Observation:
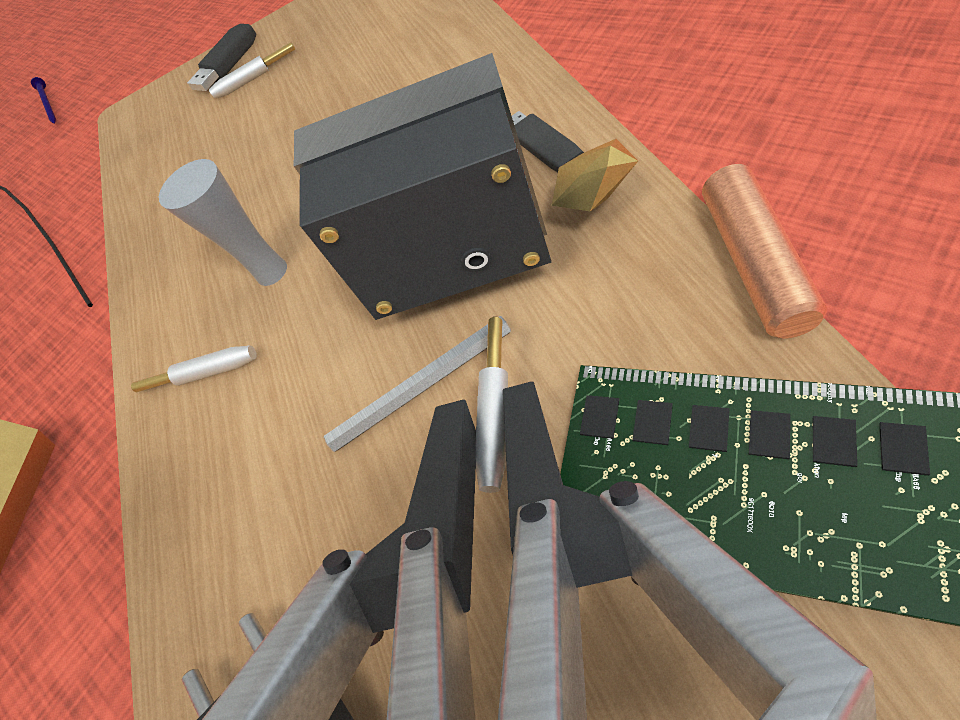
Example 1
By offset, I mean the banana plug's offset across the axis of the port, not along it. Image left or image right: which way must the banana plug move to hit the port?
Image left
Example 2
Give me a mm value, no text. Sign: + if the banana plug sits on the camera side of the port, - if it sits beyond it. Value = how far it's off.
-5.9
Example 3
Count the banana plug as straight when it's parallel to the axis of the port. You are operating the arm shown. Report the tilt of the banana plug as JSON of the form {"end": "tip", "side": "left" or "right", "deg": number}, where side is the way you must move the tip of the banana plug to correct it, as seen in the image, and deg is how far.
{"end": "tip", "side": "left", "deg": 12}
